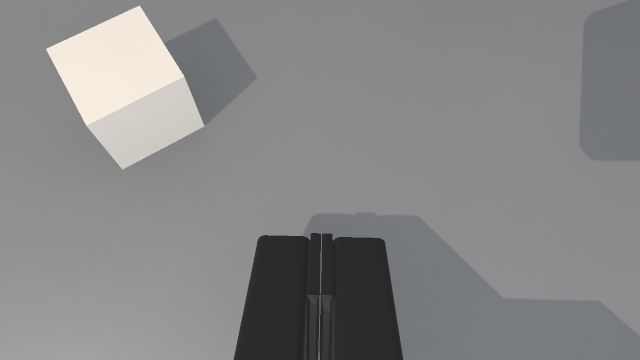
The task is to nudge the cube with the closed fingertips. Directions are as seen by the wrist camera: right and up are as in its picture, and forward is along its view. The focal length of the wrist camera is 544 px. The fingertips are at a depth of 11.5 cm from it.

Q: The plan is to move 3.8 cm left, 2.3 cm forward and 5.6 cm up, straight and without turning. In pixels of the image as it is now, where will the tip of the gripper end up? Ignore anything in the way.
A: (171, 34)

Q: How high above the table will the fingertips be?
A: 1.0 cm

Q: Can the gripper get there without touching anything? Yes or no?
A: No

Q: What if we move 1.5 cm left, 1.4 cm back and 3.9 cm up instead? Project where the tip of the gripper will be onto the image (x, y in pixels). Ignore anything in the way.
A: (241, 68)
